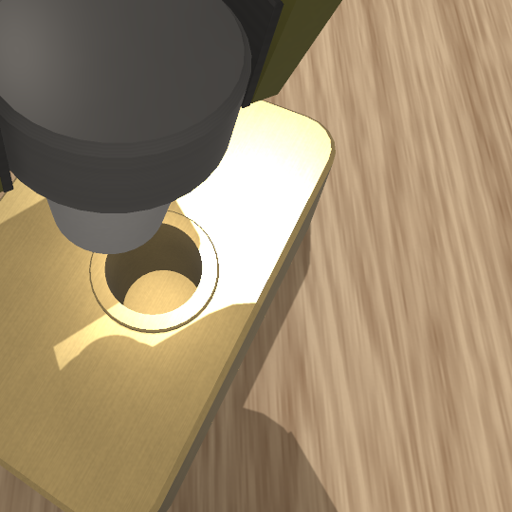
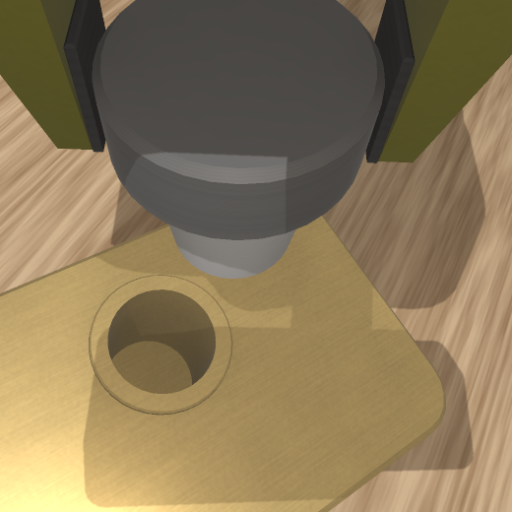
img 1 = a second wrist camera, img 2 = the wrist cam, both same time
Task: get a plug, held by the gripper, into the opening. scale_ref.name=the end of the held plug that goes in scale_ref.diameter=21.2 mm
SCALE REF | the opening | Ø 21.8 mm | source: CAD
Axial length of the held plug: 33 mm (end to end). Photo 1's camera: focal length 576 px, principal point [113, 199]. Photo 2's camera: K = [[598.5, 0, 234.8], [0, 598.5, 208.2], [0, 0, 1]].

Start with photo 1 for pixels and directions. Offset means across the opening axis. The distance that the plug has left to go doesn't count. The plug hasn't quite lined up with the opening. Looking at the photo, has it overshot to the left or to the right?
It has overshot to the left.
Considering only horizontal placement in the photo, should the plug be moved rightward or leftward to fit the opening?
It should be moved rightward.
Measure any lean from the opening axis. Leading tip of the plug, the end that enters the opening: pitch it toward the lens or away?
Away
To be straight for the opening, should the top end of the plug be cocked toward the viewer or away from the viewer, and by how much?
Toward the viewer, 3°
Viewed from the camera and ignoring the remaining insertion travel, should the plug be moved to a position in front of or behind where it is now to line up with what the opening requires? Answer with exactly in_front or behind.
behind
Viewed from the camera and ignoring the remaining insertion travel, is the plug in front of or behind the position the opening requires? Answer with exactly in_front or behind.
in_front
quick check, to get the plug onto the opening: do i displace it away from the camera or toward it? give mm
away from the camera, 4.1 mm
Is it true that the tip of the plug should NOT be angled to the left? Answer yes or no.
yes
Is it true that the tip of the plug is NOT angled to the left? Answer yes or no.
no
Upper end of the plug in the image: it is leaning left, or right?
right
